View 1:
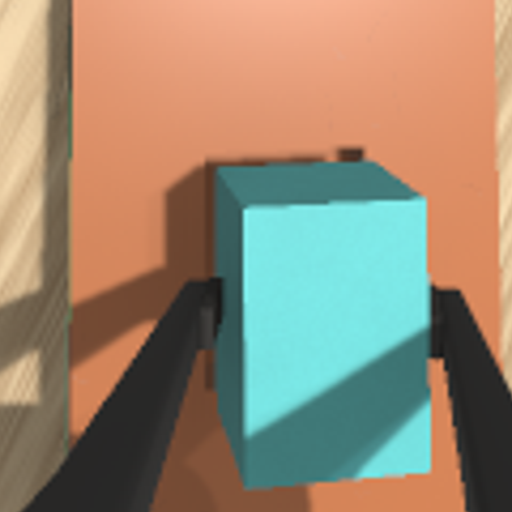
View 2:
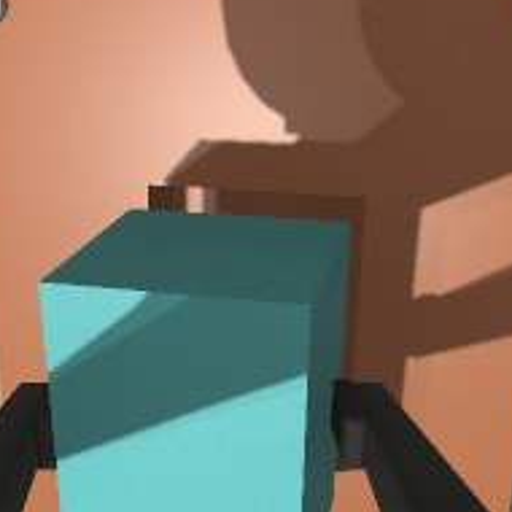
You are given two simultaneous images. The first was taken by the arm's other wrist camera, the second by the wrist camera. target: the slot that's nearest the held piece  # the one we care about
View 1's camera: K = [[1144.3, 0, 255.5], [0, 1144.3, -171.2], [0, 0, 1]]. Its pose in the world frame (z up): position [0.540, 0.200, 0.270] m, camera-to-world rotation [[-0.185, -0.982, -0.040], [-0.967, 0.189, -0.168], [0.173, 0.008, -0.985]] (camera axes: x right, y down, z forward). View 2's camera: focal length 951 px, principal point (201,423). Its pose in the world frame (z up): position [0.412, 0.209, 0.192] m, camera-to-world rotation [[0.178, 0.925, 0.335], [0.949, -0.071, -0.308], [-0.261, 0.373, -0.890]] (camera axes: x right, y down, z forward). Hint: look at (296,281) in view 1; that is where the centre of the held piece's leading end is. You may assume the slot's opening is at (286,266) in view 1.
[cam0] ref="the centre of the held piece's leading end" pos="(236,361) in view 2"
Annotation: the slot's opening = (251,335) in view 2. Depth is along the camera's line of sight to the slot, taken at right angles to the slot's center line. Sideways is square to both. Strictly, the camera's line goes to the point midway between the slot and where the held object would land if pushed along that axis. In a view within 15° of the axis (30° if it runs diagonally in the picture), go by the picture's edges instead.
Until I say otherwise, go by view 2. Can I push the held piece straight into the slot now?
Yes. It's lined up and straight, so push it straight in.

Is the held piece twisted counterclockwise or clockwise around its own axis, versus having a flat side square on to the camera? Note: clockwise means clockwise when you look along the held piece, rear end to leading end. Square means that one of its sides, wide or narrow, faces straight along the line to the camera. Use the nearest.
Counterclockwise
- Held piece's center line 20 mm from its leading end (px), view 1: (322,318)
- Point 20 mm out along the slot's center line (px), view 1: (309,300)
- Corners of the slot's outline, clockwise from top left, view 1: (204,153), (363,146), (366,377), (205,390)
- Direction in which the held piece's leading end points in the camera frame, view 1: [-0.18, 0.08, 0.98]
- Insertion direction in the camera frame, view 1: [-0.17, 0.08, 0.98]
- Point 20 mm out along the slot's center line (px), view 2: (218,391)
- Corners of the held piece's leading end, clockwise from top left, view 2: (130,208), (350,222), (333,500), (143,474)
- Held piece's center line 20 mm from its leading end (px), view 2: (198,426)
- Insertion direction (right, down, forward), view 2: [0.26, -0.45, 0.85]
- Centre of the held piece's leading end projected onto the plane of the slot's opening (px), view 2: (251,335)
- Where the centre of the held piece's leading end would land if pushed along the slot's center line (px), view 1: (286,265)

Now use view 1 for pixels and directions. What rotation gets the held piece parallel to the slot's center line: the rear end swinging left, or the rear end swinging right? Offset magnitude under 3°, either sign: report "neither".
neither

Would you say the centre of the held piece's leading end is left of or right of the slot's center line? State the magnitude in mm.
0.0 mm
